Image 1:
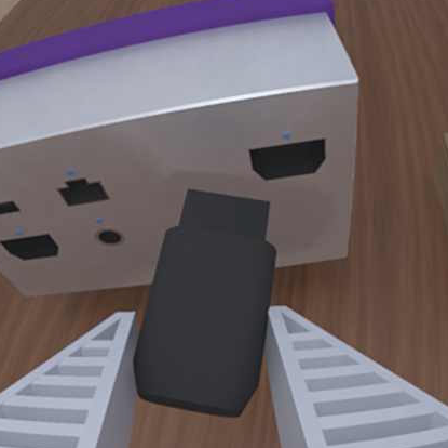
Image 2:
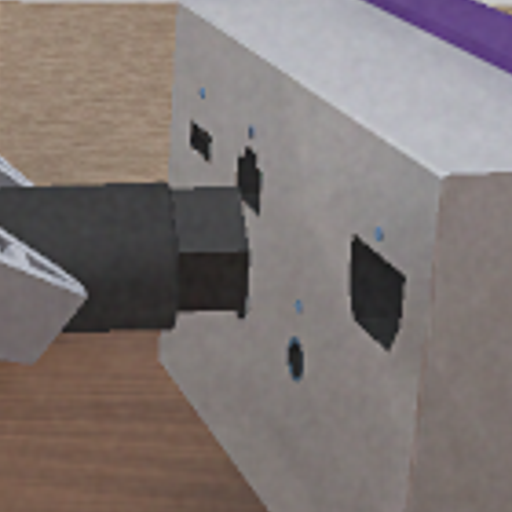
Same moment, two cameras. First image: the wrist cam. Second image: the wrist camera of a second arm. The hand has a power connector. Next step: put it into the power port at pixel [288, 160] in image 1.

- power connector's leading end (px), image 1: (227, 208)
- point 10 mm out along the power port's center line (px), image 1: (295, 190)
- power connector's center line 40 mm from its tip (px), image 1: (194, 378)
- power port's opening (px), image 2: (374, 295)
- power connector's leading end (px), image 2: (243, 252)
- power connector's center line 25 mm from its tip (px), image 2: (72, 257)
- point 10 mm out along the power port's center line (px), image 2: (305, 298)
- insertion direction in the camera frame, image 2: [0.99, -0.06, 0.12]
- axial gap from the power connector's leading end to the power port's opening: 13.6 mm
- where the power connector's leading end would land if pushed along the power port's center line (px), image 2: (333, 247)
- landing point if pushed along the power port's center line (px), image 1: (224, 166)
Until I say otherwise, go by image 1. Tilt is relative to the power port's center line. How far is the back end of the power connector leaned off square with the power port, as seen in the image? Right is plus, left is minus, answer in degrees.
-13°
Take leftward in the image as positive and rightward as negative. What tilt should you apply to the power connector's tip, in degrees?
13°
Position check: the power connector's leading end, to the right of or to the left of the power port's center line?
left
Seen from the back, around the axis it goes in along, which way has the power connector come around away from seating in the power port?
Clockwise
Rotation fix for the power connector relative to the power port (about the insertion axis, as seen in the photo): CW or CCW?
CCW
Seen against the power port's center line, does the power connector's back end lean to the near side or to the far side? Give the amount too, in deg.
far side, 3°
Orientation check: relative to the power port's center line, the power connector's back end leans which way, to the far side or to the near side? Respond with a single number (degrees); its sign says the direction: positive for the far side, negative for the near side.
3
